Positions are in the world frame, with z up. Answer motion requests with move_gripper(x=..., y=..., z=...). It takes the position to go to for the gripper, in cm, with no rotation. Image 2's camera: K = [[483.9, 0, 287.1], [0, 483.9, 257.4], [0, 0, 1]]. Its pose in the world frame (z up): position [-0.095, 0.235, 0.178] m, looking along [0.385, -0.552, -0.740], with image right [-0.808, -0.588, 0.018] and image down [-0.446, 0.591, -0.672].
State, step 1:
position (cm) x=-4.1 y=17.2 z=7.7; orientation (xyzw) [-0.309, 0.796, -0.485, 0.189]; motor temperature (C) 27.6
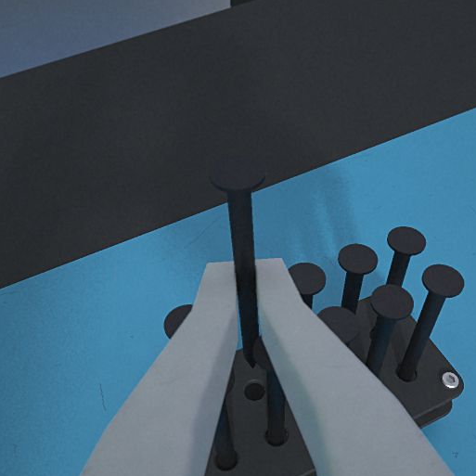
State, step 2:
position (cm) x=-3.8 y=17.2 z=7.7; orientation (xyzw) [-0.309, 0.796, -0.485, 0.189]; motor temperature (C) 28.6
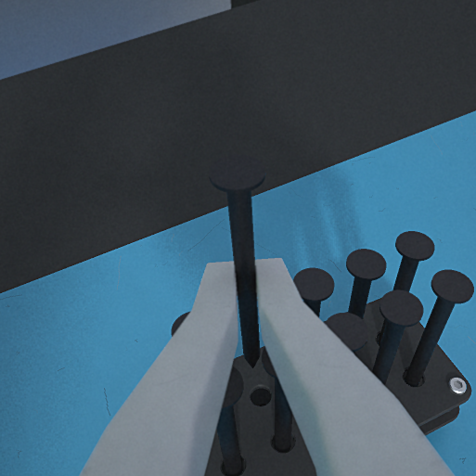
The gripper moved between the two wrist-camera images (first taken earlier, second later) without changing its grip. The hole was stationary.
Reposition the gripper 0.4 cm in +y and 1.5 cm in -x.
move_gripper(x=-5.3, y=17.6, z=7.7)

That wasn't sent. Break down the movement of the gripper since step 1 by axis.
x=0.3 y=0.0 z=0.0
